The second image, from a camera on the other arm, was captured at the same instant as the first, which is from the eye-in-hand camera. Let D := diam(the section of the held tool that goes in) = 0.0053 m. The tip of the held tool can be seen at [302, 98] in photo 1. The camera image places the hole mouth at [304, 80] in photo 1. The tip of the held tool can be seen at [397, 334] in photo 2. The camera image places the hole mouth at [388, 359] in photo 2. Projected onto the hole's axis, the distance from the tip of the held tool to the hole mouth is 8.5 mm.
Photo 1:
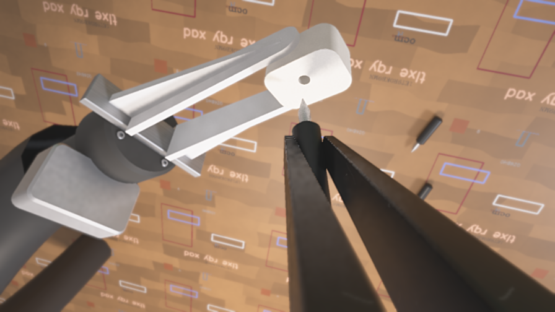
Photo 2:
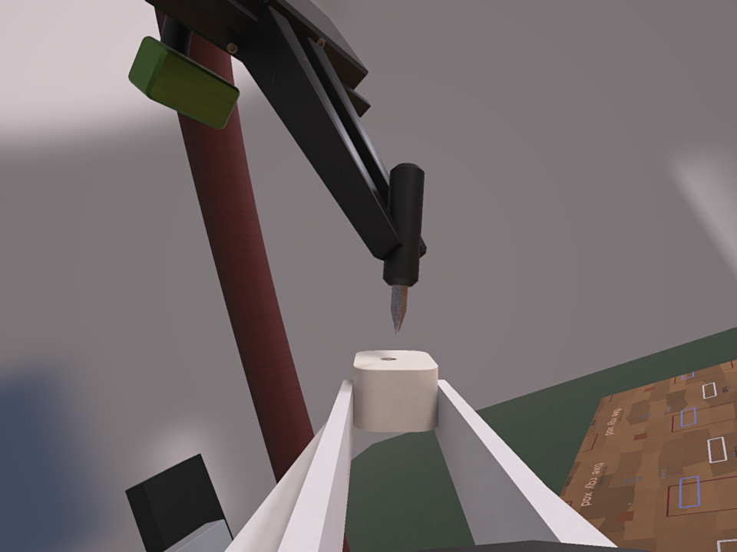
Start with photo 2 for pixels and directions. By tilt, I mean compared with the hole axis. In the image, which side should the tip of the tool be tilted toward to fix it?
Right

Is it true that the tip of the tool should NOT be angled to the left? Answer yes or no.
yes

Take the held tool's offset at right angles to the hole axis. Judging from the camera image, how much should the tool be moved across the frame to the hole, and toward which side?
2.8 mm toward the left

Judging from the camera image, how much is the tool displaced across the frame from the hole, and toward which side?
2.8 mm toward the right

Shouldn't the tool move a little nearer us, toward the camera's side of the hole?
No

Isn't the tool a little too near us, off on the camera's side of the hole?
Yes

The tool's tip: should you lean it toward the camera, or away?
away

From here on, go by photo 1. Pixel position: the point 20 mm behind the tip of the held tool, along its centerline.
[306, 134]

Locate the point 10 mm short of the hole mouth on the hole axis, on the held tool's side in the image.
[303, 95]

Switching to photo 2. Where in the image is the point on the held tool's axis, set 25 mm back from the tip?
[401, 259]

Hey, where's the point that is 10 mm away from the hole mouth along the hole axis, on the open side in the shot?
[388, 329]

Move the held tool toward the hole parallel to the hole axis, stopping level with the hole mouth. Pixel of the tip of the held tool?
[397, 360]

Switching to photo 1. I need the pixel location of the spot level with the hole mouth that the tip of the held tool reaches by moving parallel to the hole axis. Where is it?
[303, 85]

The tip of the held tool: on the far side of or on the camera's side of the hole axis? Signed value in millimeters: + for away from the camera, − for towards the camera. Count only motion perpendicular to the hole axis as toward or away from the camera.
3.4

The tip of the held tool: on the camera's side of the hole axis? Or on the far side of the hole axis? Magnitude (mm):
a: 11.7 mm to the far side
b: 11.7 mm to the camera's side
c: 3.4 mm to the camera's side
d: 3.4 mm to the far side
d
